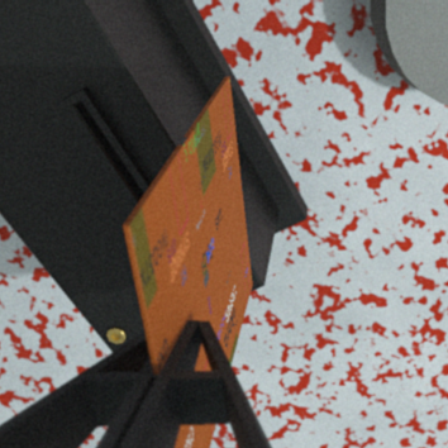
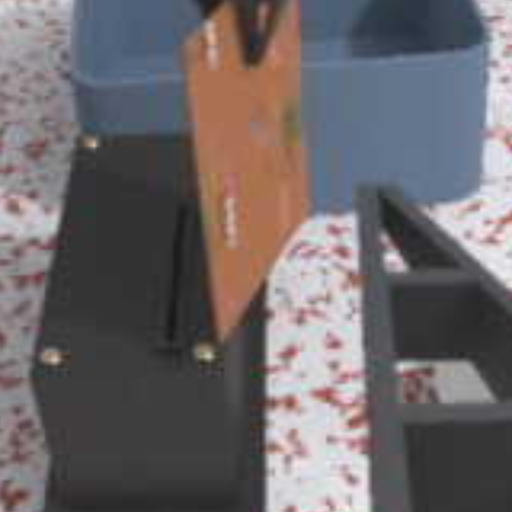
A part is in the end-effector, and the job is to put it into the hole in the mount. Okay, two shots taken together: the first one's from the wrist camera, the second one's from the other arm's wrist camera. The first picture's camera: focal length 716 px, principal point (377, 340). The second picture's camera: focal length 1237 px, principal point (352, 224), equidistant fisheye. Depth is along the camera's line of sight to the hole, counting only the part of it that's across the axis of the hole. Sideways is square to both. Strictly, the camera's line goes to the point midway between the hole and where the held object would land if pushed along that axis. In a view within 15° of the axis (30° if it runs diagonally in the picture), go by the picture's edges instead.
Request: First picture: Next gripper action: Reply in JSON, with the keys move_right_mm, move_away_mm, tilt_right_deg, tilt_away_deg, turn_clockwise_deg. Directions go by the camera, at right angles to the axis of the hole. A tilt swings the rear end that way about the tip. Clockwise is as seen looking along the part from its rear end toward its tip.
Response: {"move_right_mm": -18.6, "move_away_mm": 16.7, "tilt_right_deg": 1, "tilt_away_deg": -1, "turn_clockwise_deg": -25}
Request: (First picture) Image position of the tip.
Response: (240, 188)
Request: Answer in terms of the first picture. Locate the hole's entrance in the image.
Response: (145, 204)
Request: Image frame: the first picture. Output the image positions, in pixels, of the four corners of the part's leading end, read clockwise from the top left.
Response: (226, 82), (230, 82), (252, 280), (248, 280)
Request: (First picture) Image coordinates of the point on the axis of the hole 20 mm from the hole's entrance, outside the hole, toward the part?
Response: (125, 236)
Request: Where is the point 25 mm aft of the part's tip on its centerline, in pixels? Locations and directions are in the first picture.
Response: (224, 229)
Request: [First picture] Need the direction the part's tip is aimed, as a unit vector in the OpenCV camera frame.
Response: [-0.02, -0.54, 0.84]
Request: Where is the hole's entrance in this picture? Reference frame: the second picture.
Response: (176, 267)
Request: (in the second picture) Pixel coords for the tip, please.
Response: (265, 275)
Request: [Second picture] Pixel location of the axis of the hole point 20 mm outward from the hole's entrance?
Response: (169, 210)
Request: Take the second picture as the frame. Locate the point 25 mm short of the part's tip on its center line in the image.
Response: (259, 201)
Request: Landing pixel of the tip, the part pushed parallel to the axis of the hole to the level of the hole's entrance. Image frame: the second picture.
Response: (266, 280)
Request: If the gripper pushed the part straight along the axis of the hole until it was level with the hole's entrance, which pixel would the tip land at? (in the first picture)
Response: (241, 186)
